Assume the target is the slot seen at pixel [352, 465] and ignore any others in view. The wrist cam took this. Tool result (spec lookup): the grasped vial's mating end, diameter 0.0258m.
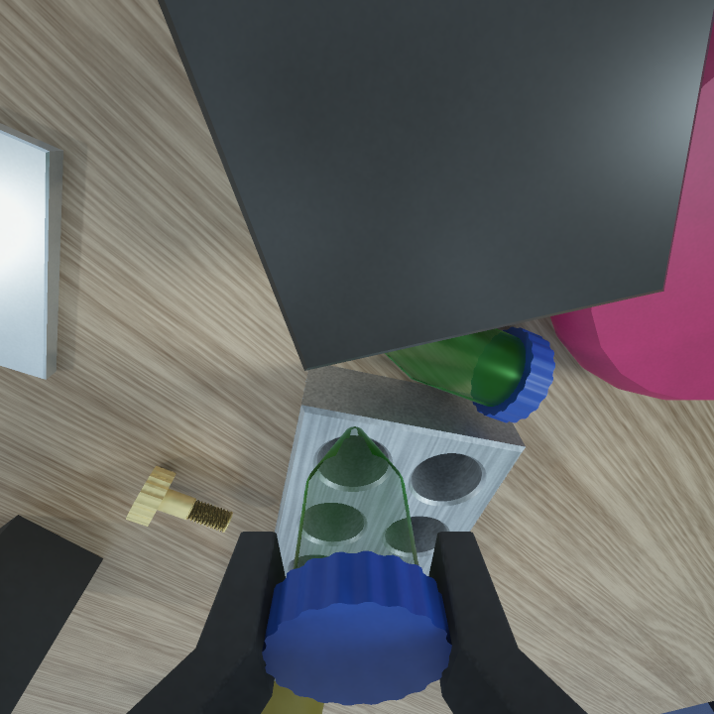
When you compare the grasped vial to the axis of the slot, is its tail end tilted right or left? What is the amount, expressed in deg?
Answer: right, 0.6°

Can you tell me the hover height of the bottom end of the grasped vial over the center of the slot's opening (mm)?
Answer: 6.6 mm

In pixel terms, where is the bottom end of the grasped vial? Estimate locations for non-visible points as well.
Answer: [354, 434]

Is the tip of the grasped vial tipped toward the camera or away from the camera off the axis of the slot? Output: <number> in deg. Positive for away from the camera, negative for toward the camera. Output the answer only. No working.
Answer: 5.0

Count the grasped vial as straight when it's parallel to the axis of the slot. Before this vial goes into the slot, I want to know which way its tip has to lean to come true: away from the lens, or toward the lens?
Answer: Toward the lens

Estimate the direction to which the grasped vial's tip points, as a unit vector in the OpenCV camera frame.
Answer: [-0.01, -0.44, 0.90]

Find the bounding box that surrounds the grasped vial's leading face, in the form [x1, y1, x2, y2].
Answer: [344, 426, 364, 443]

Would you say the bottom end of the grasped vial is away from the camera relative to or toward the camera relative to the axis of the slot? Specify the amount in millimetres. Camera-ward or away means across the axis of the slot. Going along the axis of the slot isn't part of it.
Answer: toward, 20.8 mm

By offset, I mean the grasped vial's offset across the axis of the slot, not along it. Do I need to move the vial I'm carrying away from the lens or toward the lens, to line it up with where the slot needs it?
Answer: I need to move it away from the lens.

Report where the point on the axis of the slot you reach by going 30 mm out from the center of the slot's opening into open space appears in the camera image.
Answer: [352, 544]

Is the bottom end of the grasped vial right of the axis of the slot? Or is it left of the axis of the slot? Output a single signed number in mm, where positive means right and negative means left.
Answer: 0.5

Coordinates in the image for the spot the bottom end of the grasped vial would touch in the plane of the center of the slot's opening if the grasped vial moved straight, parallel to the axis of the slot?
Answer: [354, 421]
